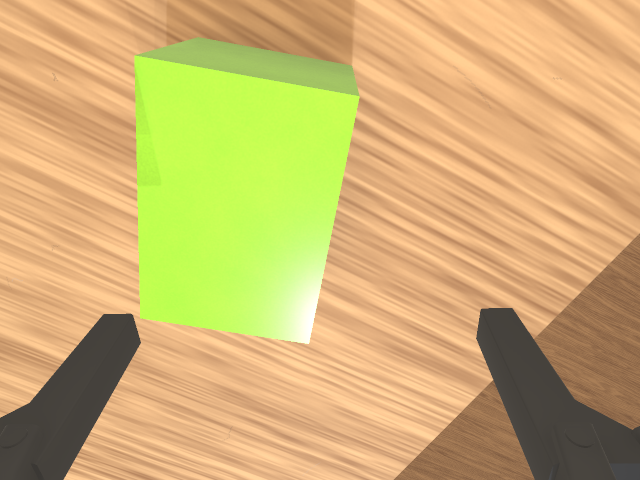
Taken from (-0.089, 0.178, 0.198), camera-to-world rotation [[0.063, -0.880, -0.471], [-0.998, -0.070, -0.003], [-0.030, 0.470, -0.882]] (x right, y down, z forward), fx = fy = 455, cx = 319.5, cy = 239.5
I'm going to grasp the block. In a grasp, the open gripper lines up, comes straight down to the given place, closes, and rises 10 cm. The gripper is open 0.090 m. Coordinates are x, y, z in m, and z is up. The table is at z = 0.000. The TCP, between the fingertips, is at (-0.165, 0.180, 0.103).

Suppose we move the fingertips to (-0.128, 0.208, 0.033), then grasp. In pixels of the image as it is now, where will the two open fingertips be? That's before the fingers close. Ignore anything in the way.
(121, 118) and (368, 110)

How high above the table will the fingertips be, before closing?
0.033 m

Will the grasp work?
Yes

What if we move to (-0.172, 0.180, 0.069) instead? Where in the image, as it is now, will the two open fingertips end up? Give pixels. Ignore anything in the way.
(178, 279) and (444, 274)

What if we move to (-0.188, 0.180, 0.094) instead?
(158, 367) and (452, 364)

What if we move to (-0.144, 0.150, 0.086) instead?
(258, 235) and (589, 228)

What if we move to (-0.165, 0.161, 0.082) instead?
(223, 288) and (519, 282)
